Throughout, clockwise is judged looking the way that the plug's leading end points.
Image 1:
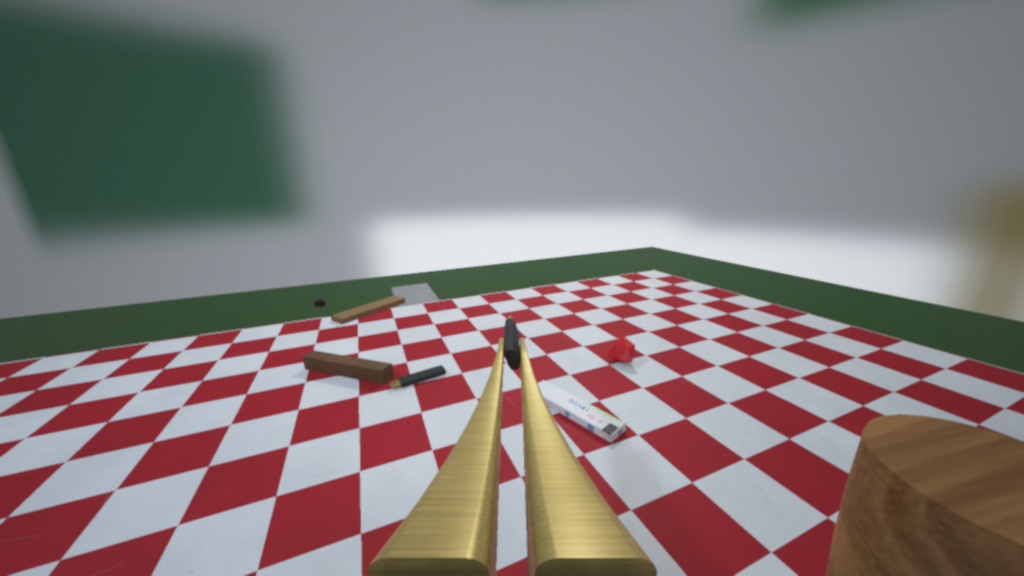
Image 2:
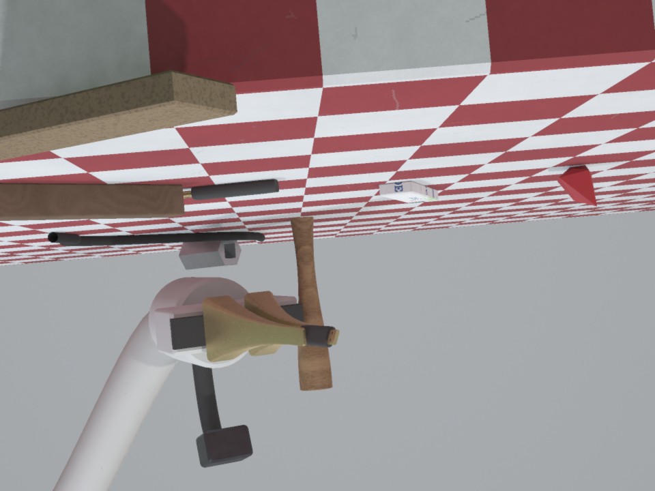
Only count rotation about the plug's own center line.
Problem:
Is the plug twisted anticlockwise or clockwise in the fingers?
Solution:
anticlockwise

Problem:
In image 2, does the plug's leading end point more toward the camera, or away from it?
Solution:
toward
